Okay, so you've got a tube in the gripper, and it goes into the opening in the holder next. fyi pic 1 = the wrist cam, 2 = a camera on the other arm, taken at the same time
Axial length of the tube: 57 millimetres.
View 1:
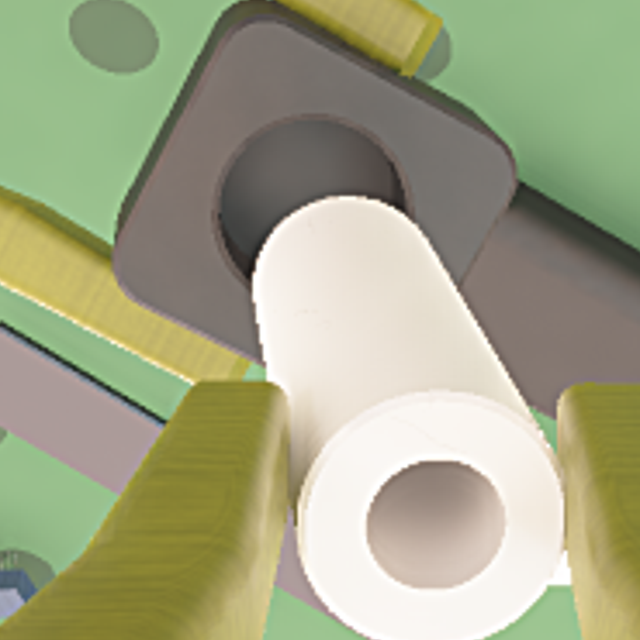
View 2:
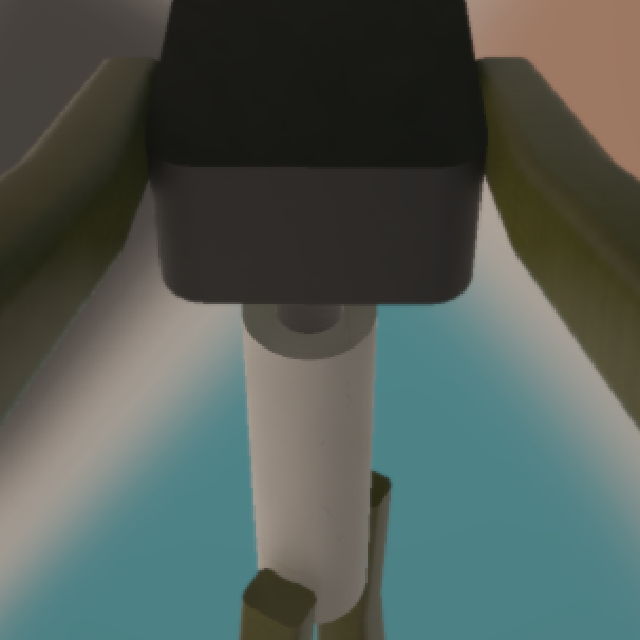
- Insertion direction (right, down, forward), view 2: [0.00, -0.79, -0.61]
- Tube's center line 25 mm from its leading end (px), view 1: [377, 369]
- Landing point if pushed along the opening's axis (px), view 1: [329, 240]
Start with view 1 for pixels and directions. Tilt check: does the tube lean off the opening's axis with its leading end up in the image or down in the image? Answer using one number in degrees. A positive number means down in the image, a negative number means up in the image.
0
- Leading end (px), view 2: [309, 306]
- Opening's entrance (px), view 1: [313, 215]
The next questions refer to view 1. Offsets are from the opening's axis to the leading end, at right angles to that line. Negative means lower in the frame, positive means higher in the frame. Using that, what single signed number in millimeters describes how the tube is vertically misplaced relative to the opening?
-3 mm
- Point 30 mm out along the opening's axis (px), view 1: [340, 291]
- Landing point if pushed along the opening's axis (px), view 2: [307, 185]
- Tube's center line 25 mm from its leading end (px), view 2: [310, 439]
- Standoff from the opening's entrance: 19 mm
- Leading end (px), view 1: [346, 287]
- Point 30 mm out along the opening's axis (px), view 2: [321, 387]
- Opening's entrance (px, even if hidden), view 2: [321, 201]
